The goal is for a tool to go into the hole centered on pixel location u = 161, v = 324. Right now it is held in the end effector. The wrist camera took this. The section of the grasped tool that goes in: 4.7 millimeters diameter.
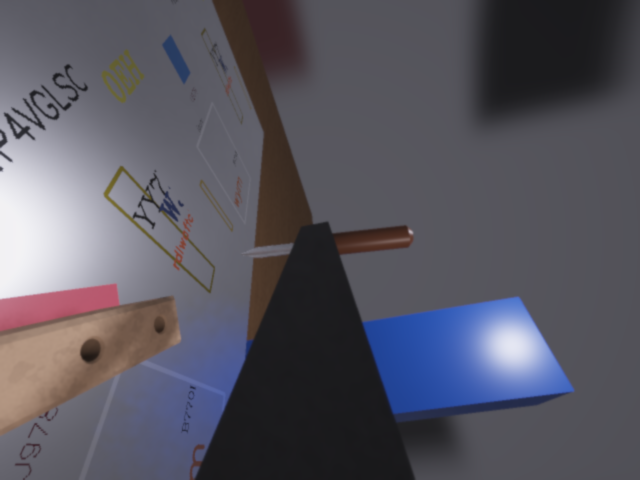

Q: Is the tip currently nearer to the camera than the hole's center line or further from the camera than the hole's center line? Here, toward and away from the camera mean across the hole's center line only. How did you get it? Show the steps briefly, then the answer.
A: Tip at (241,254), hole at (161,324)
Gap along the axis ≈ 22.6 mm
Pushed straight in, it lands at (194,263)
Its miss has a component of 41.4 px further from the camera
Scale that way ≈ 1.53 px/mm
Offset = 41.4 / 1.53 = 27.1 mm
Answer: further
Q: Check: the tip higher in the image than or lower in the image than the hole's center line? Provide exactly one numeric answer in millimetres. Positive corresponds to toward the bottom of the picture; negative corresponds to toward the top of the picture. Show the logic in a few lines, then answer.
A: Tip at (241,254), hole at (161,324)
Gap along the axis ≈ 22.6 mm
Pushed straight in, it lands at (194,263)
Its miss has a component of 52.9 px toward the top of the picture
Scale that way ≈ 2.46 px/mm
Offset = 52.9 / 2.46 = 21.5 mm
Answer: -21.5
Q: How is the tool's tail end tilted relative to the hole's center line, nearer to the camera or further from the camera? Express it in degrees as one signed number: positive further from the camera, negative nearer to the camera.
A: 4
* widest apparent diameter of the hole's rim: 17 px
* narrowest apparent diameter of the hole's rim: 11 px
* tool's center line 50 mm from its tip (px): (351,242)
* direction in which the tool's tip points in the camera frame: [-0.99, 0.11, 0.05]
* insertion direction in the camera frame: [-0.98, 0.19, 0.10]
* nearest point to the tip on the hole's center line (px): (220,313)
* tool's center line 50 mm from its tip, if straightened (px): (350,233)
